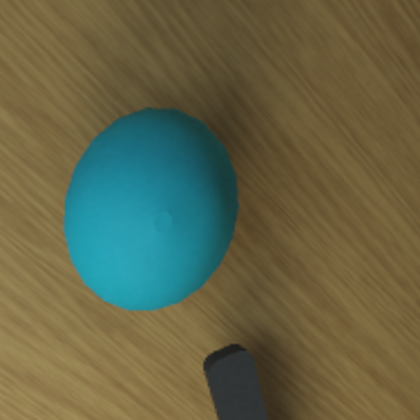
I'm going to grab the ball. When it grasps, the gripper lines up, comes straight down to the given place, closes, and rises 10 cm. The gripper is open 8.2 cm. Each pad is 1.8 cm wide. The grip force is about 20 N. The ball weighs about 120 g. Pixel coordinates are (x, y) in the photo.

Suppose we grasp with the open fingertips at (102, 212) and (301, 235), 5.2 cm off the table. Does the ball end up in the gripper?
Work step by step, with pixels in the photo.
Way in: a finger hits the ball at (104, 209).
Answer: No.
